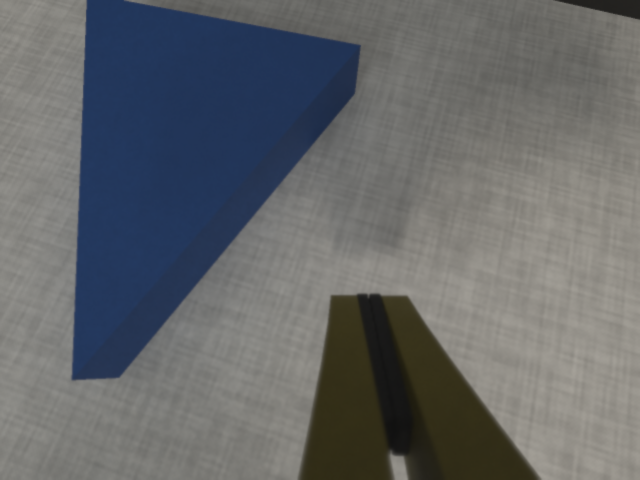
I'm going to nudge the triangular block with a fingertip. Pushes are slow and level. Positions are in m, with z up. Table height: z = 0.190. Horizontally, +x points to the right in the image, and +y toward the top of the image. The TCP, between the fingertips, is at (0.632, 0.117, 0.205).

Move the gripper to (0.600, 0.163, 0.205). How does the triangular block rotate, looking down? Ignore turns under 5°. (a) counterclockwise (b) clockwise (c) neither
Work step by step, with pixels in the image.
The push goes from (367, 307) to (235, 125).
In the image, it goes mostly up.
The center of mass is at (192, 137). Projected to the push's height, it's at (186, 126).
The push's line passes right of the center of mass.
Pushing up, right of the center of mass, turns it counterclockwise.
Answer: a
